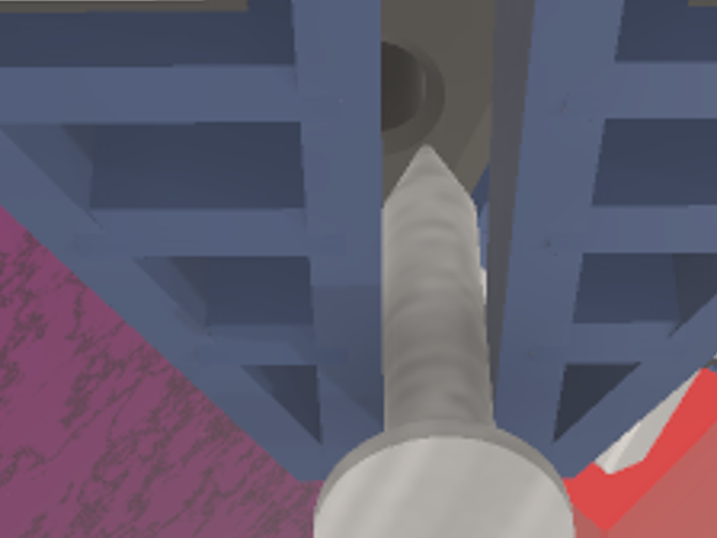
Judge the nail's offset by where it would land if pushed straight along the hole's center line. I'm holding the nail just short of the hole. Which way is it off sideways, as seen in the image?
Right.

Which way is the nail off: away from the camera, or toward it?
away

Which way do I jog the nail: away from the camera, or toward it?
toward
